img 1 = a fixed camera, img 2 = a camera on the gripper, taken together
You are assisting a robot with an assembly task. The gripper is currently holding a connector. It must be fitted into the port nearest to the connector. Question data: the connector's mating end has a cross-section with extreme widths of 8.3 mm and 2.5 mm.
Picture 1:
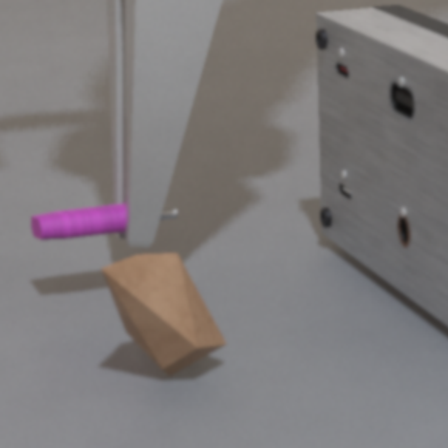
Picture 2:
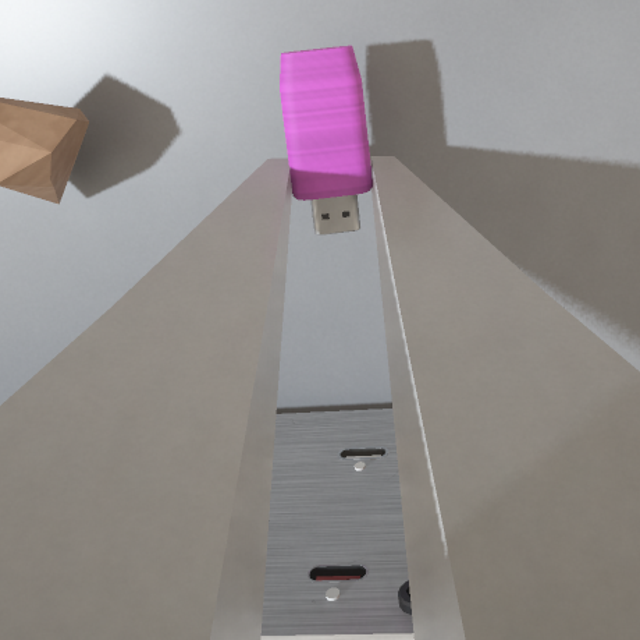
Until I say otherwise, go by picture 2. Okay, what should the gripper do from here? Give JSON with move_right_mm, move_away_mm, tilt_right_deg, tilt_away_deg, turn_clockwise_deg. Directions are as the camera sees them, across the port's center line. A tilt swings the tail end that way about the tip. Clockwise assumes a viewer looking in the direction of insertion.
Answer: {"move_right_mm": -0.1, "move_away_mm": 0.0, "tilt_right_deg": 0, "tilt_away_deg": 0, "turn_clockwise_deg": 9}
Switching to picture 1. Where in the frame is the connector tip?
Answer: [173, 211]
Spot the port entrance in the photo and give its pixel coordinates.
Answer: [345, 191]
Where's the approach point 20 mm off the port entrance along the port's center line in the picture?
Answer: [266, 200]
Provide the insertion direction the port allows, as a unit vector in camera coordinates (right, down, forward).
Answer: [0.95, -0.12, 0.30]
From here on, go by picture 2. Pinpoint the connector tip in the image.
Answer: [337, 231]
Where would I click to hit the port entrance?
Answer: [362, 453]
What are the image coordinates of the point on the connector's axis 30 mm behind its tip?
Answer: [318, 64]
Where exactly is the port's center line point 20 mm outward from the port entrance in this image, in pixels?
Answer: [351, 352]
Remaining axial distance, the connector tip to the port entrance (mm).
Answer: 43.0 mm
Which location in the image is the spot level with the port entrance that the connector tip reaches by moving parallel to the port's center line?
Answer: [363, 453]
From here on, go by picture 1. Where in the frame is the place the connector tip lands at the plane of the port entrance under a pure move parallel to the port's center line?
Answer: [344, 191]
